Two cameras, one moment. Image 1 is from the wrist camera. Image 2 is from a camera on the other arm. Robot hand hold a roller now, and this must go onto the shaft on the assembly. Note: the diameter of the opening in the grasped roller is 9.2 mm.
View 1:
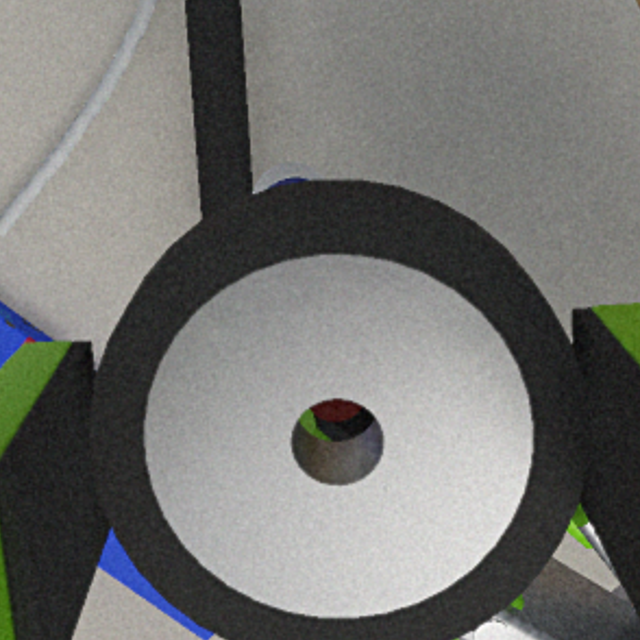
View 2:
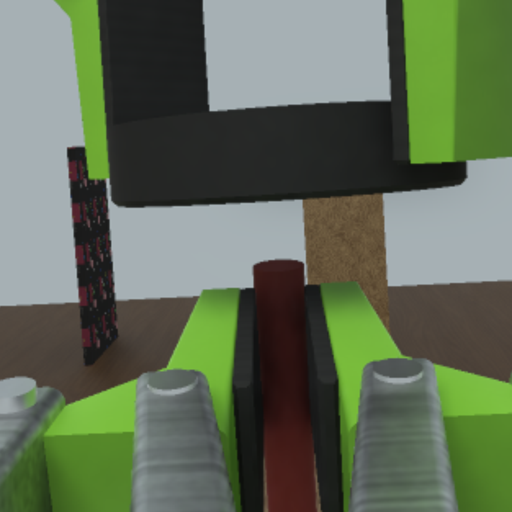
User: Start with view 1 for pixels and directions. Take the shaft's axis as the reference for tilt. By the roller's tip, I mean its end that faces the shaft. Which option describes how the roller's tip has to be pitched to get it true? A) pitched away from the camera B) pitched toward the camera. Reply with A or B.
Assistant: B
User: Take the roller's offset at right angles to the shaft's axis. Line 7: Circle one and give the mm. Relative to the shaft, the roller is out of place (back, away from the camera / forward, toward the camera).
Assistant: Forward, toward the camera, 3.8 mm
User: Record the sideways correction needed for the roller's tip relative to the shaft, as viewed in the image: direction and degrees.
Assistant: Left, 4°
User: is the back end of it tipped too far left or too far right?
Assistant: left
